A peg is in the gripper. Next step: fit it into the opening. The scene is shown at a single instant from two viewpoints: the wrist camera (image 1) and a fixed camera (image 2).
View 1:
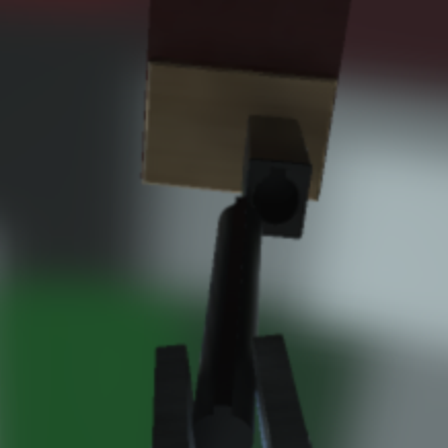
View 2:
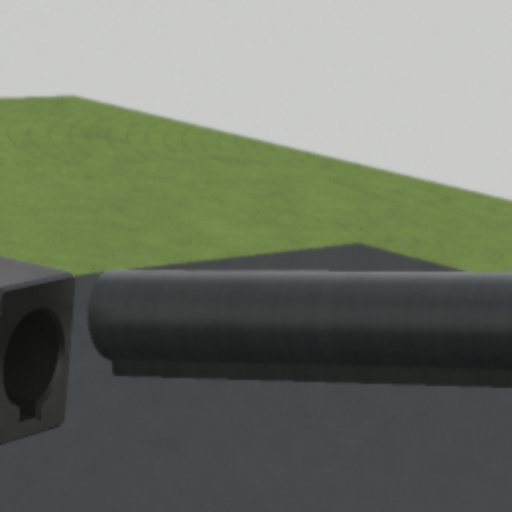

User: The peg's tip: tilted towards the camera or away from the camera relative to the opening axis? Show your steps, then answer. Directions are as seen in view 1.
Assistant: If it were straight, the peg would be seen about 17° from end-on
It's seen about 28° from end-on
Its back end leans 28 - 17 = 11° away from the camera, so its tip points towards the camera
Answer: Towards

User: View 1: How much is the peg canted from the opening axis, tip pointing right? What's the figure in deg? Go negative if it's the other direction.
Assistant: 2

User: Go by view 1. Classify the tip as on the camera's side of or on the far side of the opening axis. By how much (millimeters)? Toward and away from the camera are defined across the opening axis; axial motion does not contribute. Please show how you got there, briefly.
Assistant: View 1: tip at (240, 223), opening at (275, 199)
View 2: tip at (112, 315), opening at (34, 359)
Let g be the gap along the axis, d the offset away from view 1's camera, and s the offset to the right in view 1
s ≈ -8.1 mm
In view 1 it looks 4.0 mm out along the axis: 0.27 g + 0.96 d + 0.08 s = 4.0
In view 2 it looks 7.0 mm out along the axis: 0.84 g - 0.24 d - 0.49 s = 7.0
Solving: g = 4.6 mm, d = 3.5 mm
Answer: Far side, 3.5 mm

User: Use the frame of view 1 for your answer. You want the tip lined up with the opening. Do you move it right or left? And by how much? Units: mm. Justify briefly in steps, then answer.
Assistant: Tip at (240, 223), opening at (275, 199)
Gap along the axis ≈ 4.6 mm
Pushed straight in, it lands at (240, 217)
Its miss has a component of 36.1 px left
Scale that way ≈ 4.45 px/mm
Offset = 36.1 / 4.45 = 8.1 mm
Answer: Right, 8.1 mm

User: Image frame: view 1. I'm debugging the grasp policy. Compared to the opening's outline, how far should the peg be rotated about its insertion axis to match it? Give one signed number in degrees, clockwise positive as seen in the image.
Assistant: 4°

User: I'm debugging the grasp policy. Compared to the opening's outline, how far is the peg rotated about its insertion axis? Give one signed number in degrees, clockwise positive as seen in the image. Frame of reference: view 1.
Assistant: -4°
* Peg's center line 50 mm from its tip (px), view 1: (228, 360)
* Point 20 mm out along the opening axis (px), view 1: (278, 227)
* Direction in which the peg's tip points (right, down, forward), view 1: [0.08, -0.62, 0.78]
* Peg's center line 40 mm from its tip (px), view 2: (448, 320)
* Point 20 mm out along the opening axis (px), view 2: (194, 399)
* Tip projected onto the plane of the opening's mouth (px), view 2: (77, 306)

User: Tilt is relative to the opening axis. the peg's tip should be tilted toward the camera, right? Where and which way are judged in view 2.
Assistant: yes
